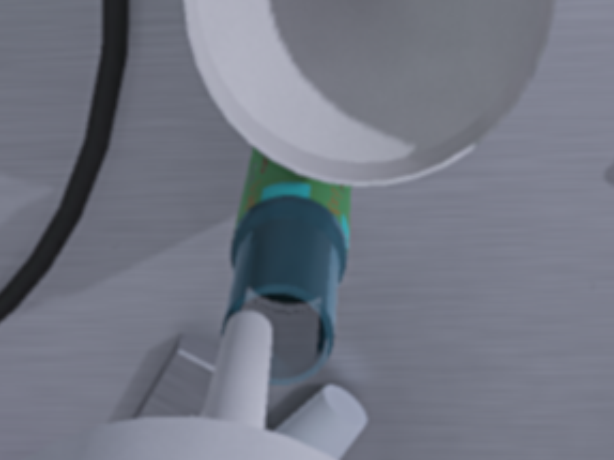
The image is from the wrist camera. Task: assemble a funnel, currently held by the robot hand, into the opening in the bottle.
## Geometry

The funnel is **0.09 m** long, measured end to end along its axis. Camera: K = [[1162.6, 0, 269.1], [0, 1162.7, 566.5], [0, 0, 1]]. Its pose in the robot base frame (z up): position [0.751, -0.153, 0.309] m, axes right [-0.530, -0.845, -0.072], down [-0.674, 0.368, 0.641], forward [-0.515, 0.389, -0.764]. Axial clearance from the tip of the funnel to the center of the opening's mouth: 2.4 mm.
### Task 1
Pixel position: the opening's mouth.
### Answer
(277, 337)

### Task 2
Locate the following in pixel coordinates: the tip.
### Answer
(248, 332)

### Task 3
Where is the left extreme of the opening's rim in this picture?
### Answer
(229, 329)

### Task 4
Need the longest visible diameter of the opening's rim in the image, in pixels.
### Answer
97

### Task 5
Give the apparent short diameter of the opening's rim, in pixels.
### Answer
86

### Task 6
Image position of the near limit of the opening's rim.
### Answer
(285, 293)

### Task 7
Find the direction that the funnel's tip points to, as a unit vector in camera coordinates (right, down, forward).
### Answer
[0.07, -0.64, 0.76]

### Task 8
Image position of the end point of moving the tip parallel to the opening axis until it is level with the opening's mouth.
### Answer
(249, 325)

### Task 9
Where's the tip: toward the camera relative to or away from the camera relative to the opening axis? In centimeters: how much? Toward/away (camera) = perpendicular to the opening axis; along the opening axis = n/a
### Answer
0.14 cm toward

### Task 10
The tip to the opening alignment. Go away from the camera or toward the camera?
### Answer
away

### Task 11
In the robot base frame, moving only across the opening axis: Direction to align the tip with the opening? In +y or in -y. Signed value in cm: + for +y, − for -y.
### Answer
-0.33

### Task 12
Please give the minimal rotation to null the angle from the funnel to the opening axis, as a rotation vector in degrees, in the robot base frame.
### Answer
[0, 0, 0]

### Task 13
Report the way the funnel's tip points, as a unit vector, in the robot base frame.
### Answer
[0.00, 0.00, -1.00]

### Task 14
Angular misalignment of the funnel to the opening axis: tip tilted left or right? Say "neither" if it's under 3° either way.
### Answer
neither

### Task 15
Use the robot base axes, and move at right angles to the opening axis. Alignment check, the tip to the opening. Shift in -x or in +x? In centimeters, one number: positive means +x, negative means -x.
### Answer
-0.46

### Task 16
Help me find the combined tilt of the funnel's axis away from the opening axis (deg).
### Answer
0
